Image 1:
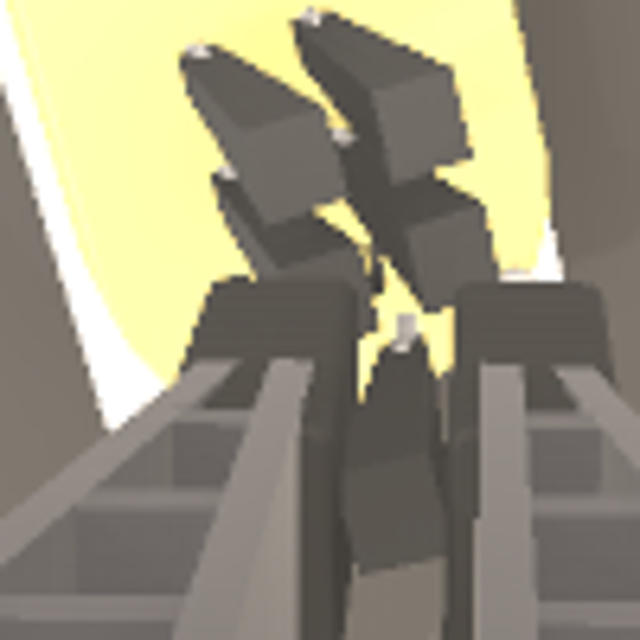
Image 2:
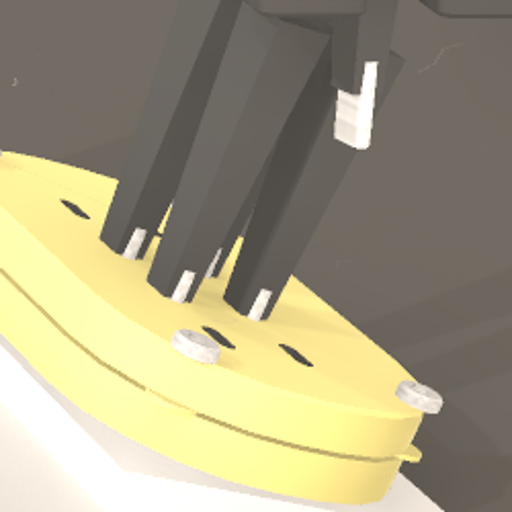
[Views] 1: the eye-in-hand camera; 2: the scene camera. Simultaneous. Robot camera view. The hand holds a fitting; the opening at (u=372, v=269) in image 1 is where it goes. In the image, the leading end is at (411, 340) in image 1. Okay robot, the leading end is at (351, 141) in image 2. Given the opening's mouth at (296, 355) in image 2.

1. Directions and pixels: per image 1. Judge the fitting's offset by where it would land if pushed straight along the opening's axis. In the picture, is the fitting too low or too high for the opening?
It's too high in the picture.
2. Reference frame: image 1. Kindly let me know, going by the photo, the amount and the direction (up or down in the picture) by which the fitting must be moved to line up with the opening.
Down, 1.3 mm
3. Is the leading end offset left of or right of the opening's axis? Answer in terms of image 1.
left
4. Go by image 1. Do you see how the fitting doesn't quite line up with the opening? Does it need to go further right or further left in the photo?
It needs to go further right.
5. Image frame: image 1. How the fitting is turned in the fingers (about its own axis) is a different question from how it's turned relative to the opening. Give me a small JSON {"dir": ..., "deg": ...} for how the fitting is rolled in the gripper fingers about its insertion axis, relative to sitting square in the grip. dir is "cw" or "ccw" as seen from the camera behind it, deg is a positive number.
{"dir": "ccw", "deg": 14.5}
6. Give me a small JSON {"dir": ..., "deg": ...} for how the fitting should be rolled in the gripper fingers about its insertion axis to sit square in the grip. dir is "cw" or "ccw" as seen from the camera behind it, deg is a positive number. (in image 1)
{"dir": "cw", "deg": 14.5}
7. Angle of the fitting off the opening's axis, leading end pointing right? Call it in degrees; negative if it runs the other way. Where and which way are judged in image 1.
18.9
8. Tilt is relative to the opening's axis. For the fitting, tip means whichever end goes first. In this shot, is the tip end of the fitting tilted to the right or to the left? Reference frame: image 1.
It's tilted to the right.
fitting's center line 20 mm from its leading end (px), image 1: (401, 438)
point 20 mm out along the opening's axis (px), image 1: (450, 351)
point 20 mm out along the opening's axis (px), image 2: (384, 157)
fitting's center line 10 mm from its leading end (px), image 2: (362, 33)
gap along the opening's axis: 2.02 cm
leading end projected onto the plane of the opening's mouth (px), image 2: (263, 341)
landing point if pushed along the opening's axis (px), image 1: (335, 257)
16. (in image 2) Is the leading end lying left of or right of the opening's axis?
left
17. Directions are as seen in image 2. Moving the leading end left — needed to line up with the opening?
no
